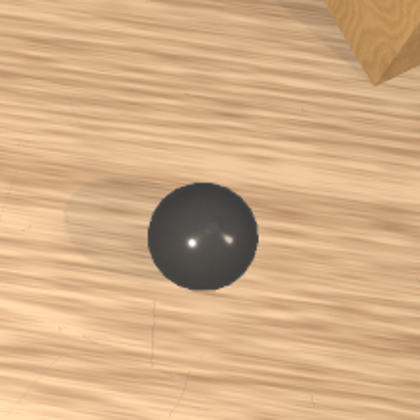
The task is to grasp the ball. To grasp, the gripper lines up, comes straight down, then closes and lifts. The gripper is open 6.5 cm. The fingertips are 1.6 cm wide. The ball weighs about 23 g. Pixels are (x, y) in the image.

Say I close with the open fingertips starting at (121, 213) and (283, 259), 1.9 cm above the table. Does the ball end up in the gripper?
Yes.
